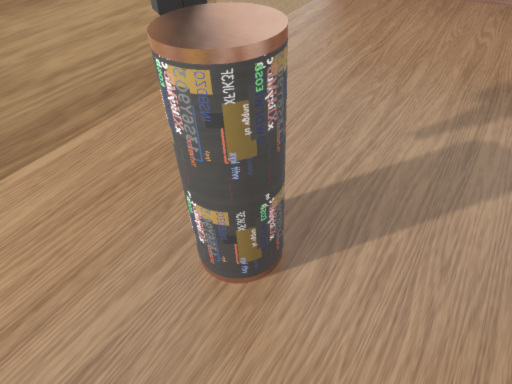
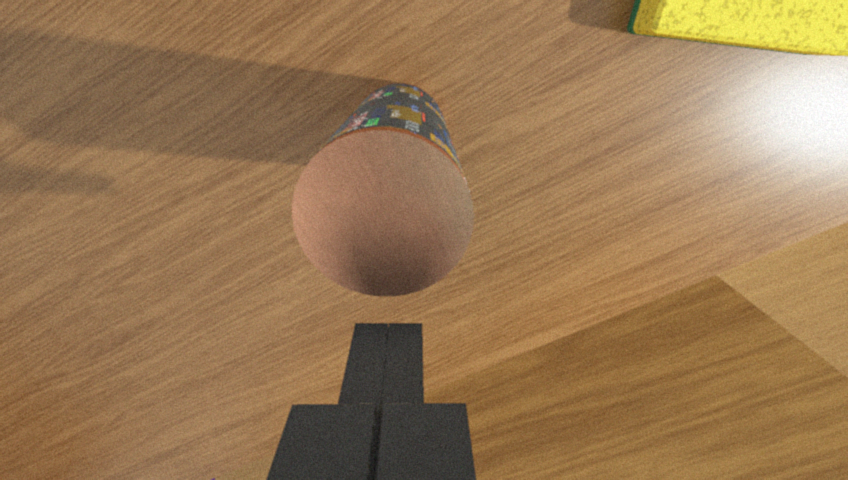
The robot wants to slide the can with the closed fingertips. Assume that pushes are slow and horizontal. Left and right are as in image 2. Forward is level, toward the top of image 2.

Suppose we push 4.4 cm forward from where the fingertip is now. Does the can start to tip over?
Yes
